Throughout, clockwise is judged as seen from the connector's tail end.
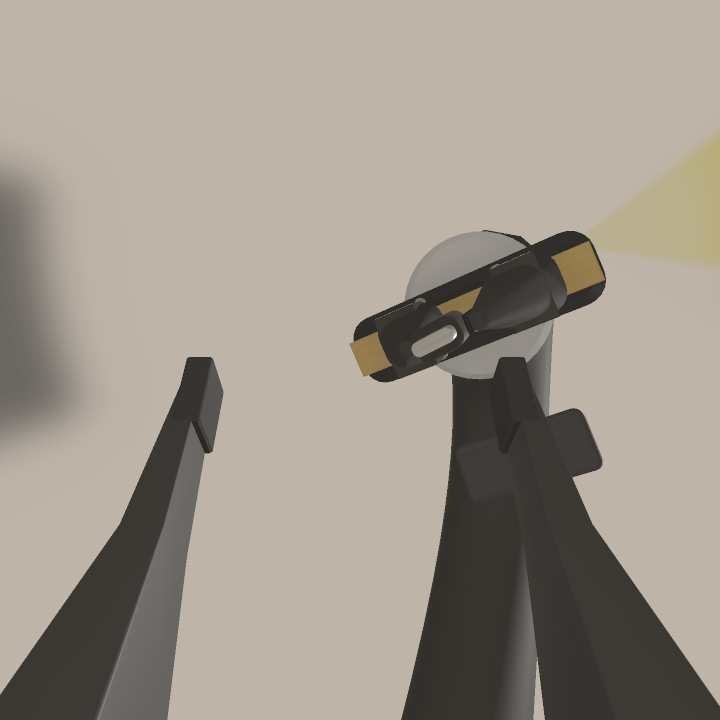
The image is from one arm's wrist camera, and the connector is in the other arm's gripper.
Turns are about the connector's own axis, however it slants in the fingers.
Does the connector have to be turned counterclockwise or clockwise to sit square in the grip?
Counterclockwise
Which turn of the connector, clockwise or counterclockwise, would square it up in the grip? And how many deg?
5° counterclockwise
